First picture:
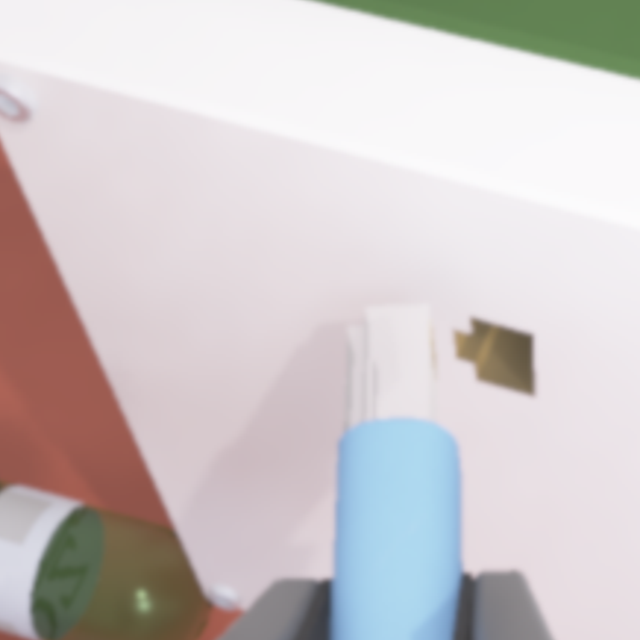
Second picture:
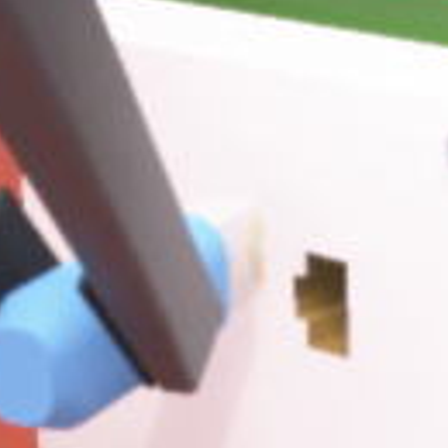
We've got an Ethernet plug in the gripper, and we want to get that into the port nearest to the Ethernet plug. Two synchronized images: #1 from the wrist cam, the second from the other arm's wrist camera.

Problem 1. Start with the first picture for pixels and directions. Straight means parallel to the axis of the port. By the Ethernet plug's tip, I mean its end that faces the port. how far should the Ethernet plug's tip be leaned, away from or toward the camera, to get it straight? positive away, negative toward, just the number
-7°
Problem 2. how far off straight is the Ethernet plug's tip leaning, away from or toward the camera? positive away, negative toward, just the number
+7°
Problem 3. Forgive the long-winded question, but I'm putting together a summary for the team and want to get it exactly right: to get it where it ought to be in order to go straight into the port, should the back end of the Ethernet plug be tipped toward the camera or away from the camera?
Away
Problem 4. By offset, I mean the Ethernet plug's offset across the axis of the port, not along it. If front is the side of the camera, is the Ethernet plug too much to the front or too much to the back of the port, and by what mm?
Too much to the front, 4 mm.
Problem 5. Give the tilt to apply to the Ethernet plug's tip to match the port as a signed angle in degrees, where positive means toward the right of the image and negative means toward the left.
+20°
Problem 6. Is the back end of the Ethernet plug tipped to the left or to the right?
right
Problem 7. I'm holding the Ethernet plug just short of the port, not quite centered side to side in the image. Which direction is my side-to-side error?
Leftward.
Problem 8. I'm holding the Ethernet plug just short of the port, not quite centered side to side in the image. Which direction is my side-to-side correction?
Rightward.
